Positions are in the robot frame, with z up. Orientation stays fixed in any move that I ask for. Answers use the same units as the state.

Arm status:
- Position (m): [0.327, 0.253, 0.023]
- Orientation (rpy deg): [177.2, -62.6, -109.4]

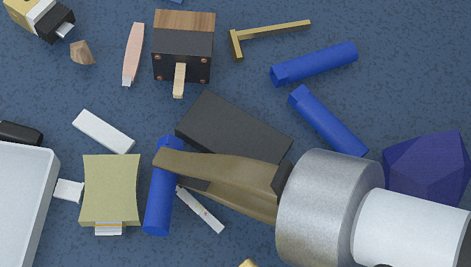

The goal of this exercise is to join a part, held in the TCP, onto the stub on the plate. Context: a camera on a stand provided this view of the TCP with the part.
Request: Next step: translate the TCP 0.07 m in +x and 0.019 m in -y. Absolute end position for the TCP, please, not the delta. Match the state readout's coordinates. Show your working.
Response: Now at [0.327, 0.253, 0.023]
Move by [0.070, -0.019, 0.000]
x: 0.327 + 0.070 = 0.397
y: 0.253 - 0.019 = 0.234
z: 0.023 + 0.000 = 0.023
Final answer: [0.397, 0.234, 0.023]
